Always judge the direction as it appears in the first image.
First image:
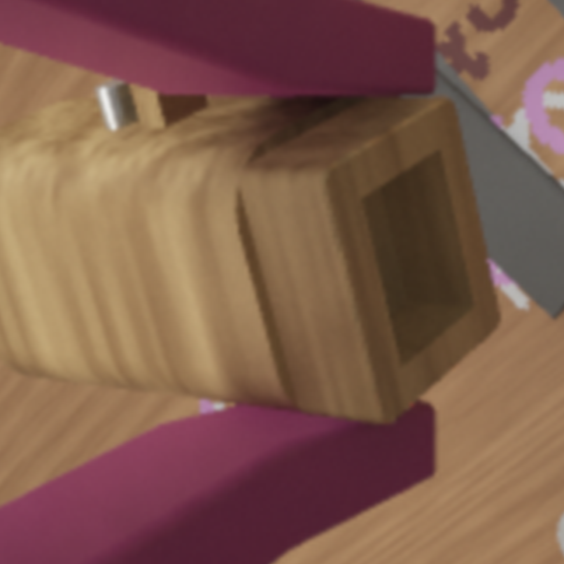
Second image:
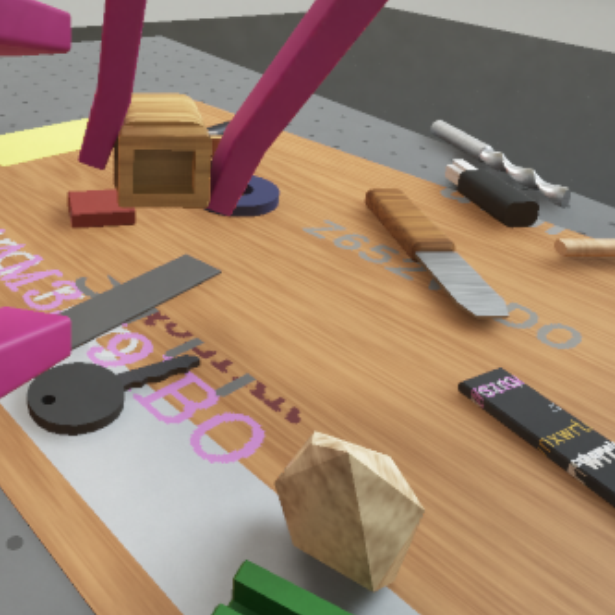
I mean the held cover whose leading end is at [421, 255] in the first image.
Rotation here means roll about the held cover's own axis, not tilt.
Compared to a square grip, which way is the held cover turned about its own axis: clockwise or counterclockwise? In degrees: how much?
Counterclockwise, 20 degrees
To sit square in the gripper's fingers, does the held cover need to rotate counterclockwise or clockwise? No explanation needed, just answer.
Clockwise
